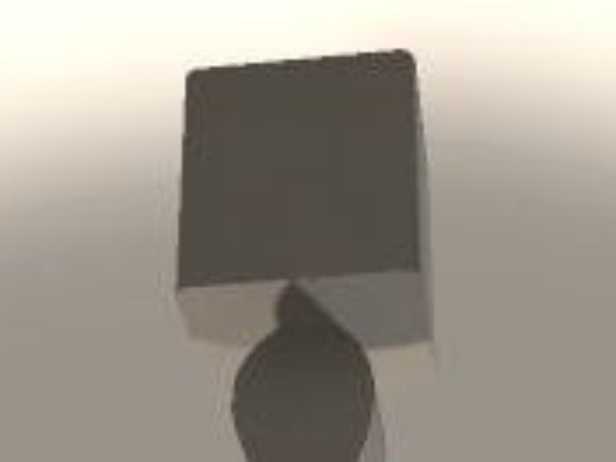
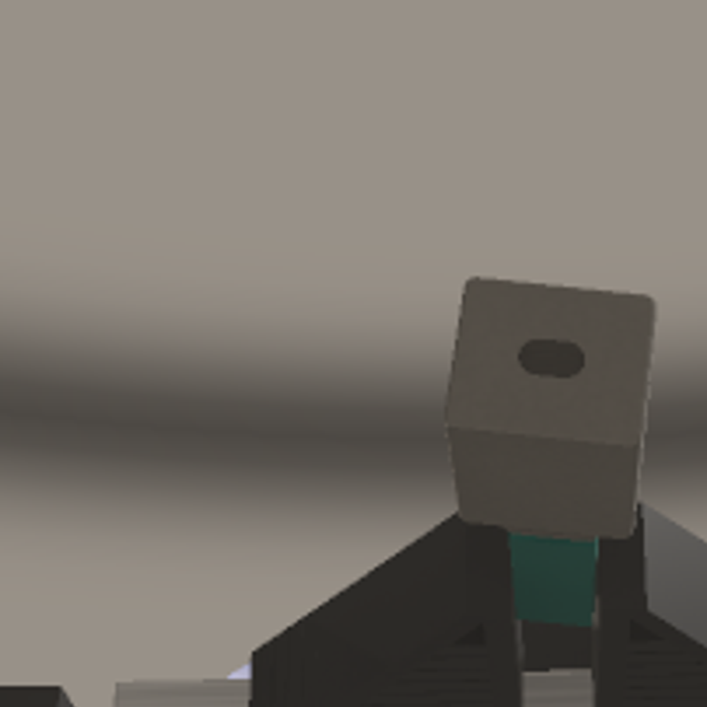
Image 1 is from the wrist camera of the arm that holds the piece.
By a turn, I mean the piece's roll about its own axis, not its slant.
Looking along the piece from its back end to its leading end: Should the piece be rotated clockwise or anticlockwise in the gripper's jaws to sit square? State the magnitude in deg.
8.1° clockwise
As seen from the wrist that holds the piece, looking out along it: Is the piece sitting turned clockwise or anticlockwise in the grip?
Anticlockwise
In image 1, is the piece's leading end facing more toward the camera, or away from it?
Away
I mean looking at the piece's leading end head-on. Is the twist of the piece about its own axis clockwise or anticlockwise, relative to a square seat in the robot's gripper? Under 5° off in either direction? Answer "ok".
Clockwise
